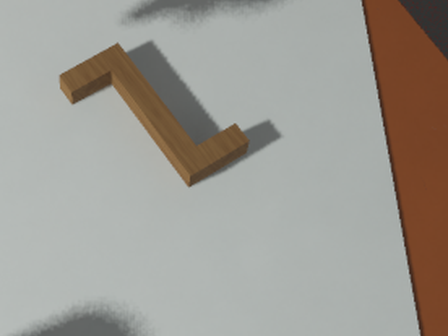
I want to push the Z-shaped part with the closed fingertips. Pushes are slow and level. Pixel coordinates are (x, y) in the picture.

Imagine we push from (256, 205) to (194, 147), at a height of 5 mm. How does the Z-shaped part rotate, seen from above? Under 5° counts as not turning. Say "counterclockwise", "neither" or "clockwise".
neither
